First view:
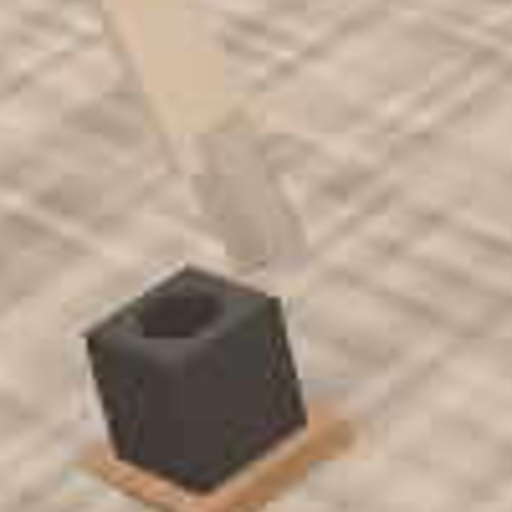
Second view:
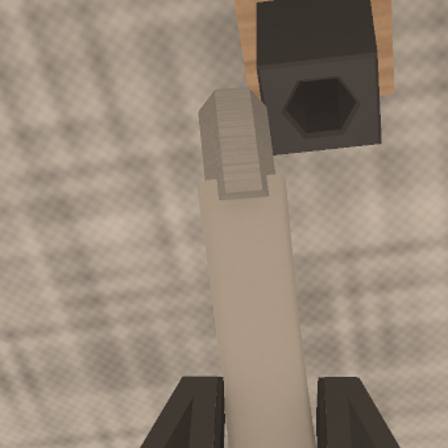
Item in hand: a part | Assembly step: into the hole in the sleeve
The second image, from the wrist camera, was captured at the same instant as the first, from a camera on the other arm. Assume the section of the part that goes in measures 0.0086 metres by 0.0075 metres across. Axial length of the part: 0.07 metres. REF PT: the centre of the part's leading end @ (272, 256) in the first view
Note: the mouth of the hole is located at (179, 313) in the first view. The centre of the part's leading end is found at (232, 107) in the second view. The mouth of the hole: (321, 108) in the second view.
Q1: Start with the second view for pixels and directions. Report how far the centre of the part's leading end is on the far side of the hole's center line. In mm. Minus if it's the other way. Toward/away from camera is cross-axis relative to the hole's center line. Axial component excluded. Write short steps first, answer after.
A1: The second view: tip at (232, 107), hole at (321, 108)
The first view: tip at (272, 256), hole at (179, 313)
Let g be the gap along the axis, d the offset away from the second view's camera, and s the offset to the right in the second view
s ≈ -11.3 mm
In the second view it looks -1.1 mm out along the axis: 0.57 g + 0.82 d + 0.06 s = -1.1
In the first view it looks 3.4 mm out along the axis: 0.87 g + 0.44 d - 0.25 s = 3.4
Solving: g = 1.4 mm, d = -1.5 mm
=> -1.5
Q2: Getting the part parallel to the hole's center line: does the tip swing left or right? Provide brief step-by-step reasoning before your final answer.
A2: Tip at (232, 107)
30 mm back along its center line: (256, 317)
If it were straight, that would be at (227, 271)
The difference has a component of 25.7 px right
At about 9.04 px/mm, that's 25.7 / 9.04 = 2.8 mm
Its back end leans asin(2.8 / 30) = 5° that way, so its tip points left
=> right
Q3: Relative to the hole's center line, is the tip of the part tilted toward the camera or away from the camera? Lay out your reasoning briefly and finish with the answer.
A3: Tip at (232, 107)
30 mm back along its center line: (256, 317)
If it were straight, that would be at (227, 271)
The difference has a component of 55.7 px away from the camera
At about 6.49 px/mm, that's 55.7 / 6.49 = 8.6 mm
Its back end leans asin(8.6 / 30) = 17° that way, so its tip points toward the camera
=> toward
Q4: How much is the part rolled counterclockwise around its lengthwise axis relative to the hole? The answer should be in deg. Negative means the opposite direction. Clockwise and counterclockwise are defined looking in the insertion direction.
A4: -7
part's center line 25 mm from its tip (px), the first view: (162, 42)
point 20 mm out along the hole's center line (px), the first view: (136, 139)
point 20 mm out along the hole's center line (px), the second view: (328, 210)
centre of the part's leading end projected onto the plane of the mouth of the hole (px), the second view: (232, 100)
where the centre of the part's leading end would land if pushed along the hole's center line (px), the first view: (274, 267)
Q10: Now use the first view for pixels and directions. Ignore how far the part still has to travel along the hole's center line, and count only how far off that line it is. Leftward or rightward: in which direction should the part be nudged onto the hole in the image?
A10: Leftward
